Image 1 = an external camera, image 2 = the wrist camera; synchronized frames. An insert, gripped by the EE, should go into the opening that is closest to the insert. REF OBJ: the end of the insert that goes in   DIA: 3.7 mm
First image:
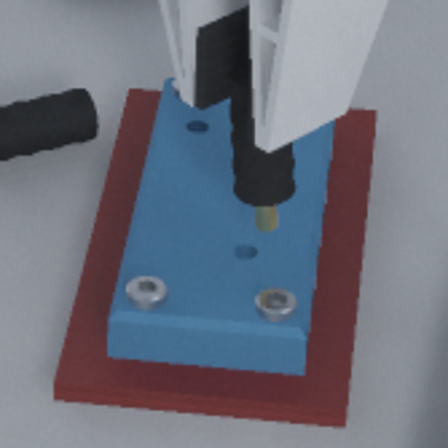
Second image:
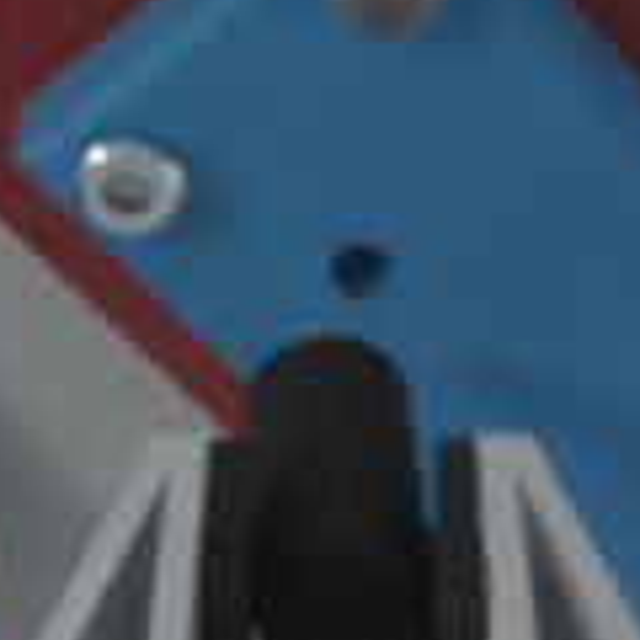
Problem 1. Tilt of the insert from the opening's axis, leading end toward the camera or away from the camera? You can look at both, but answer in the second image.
away
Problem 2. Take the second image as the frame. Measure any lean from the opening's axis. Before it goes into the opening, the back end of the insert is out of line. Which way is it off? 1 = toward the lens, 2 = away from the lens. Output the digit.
1
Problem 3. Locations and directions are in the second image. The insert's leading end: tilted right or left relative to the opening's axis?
left
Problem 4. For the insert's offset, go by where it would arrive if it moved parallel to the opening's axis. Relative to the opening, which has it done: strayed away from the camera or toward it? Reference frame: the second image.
away
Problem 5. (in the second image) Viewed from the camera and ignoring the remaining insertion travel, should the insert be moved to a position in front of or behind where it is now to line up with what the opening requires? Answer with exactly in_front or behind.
in_front
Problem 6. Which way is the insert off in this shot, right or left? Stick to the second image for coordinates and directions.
It's off to the left.
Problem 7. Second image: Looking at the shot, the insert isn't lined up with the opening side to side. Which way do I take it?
Right
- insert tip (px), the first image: [266, 225]
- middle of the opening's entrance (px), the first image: [245, 251]
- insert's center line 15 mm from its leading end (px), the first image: [262, 151]
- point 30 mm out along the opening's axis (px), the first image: [253, 101]
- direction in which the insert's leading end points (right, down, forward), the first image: [0.03, 0.81, 0.59]
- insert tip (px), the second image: [322, 347]
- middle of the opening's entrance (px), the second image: [360, 271]
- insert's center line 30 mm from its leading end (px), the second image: [345, 620]
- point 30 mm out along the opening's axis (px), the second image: [364, 556]
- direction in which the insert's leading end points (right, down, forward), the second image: [-0.05, -0.46, 0.88]
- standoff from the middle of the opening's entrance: 5.7 mm
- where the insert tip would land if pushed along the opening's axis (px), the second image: [323, 300]
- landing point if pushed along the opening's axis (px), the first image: [264, 253]
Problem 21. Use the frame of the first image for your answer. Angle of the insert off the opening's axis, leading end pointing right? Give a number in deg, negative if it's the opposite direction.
+5
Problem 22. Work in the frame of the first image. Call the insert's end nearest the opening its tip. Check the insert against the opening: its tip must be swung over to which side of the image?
Left
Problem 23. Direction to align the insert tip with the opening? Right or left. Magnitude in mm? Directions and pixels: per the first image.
left, 3.3 mm
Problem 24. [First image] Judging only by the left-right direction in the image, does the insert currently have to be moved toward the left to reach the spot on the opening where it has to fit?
Yes
